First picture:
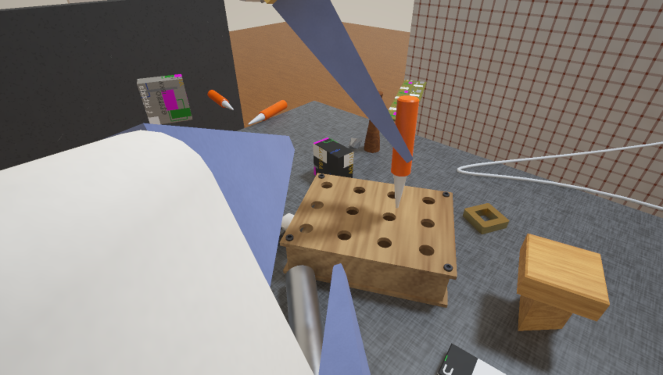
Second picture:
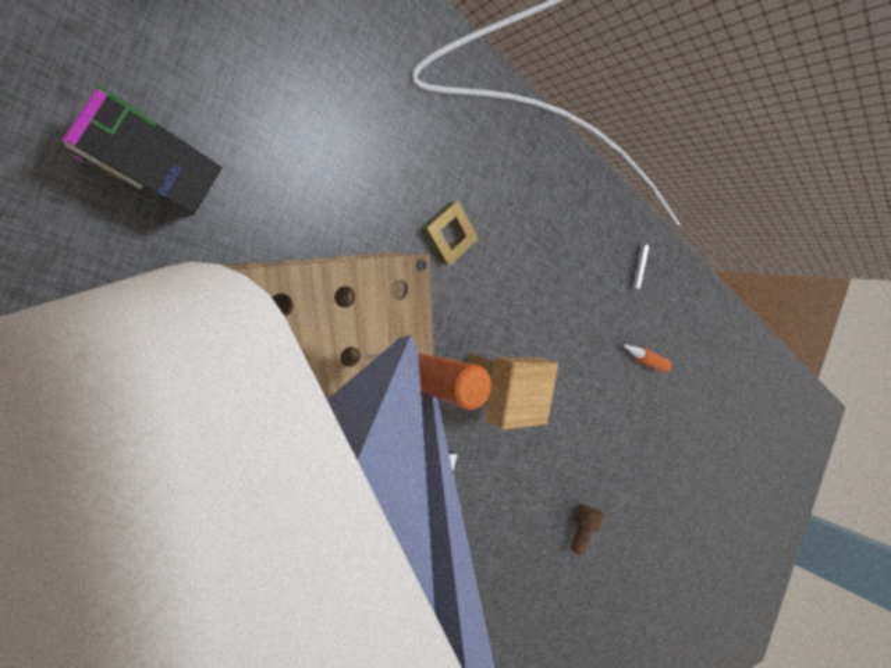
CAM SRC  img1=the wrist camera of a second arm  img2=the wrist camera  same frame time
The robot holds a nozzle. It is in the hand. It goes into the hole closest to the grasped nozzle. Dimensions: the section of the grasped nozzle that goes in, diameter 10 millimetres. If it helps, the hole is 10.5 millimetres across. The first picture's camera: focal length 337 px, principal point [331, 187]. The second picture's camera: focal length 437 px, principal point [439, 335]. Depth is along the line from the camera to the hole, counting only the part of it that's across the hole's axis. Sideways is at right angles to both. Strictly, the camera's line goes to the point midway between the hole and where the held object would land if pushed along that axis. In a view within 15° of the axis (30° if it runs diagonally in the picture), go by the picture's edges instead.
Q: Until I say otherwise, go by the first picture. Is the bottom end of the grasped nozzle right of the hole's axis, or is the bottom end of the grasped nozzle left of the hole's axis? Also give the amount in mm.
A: 5 mm right

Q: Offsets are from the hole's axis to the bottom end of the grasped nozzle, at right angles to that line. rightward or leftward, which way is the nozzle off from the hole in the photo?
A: rightward

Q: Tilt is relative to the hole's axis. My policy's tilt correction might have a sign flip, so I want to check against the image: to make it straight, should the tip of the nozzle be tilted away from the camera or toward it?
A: The tip should be tilted away from the camera.

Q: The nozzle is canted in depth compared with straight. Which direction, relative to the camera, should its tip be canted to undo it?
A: Away from the camera

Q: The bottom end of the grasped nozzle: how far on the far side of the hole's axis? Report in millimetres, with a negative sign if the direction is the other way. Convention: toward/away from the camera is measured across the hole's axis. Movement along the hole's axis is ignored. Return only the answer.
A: 1

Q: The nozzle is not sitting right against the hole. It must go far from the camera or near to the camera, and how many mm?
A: Near to the camera, by 1 mm.

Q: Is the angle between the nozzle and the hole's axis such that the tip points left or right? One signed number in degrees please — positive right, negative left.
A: 2

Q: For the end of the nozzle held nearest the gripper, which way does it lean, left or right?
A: left
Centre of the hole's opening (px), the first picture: [389, 216]
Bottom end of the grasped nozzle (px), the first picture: [396, 207]
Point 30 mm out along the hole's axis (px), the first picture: [393, 185]
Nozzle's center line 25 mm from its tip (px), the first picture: [399, 178]
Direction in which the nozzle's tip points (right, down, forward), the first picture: [0.01, 0.88, 0.48]
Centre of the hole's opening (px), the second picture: [350, 356]
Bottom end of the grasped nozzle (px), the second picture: [367, 356]
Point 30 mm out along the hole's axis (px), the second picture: [379, 372]
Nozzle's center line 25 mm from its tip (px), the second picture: [391, 363]
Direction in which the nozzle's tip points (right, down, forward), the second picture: [-0.54, -0.08, 0.84]
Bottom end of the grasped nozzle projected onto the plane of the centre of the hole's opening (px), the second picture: [359, 352]
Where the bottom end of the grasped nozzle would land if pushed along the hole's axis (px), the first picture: [395, 216]

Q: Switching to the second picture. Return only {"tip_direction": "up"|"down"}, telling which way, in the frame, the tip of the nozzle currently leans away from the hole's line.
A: {"tip_direction": "down"}

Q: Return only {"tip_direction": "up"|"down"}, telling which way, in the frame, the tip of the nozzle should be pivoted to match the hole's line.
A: {"tip_direction": "up"}
